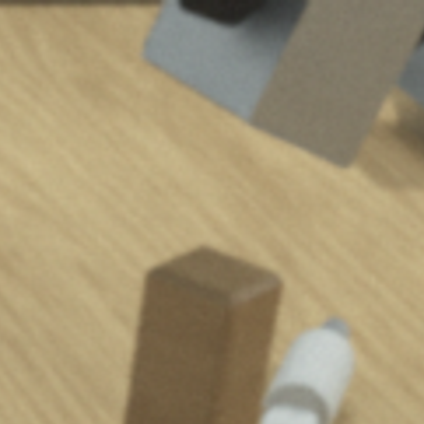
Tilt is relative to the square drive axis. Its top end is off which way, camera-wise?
Away from the camera.
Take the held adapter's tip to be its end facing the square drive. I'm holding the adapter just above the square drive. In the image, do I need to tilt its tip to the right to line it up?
Yes
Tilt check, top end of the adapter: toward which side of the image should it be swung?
Left
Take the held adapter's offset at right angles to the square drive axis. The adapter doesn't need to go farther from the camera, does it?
Yes, it does.
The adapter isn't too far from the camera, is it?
No, it isn't.
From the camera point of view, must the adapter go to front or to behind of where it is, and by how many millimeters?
To behind, 2.6 mm
